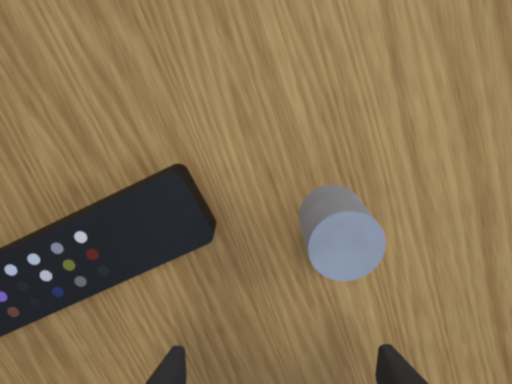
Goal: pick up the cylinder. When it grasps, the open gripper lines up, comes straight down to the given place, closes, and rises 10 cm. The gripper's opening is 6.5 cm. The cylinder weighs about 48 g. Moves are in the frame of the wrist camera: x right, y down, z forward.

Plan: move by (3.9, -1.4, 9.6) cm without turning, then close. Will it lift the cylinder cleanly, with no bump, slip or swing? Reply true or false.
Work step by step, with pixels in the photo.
Open fingertips: (281, 268) and (393, 267)
Their height above the table: 2.2 cm
Way in: clear.
The fingers overlap it by 2.2 cm from their tips.
They meet a corner or a slope.
That's too steep for friction to hold.
Answer: false

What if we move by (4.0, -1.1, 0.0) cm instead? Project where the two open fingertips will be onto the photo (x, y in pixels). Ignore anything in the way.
(302, 330) and (493, 328)

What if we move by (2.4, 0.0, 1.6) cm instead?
(256, 344) and (426, 343)

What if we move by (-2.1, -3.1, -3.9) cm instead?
(73, 303) and (340, 302)
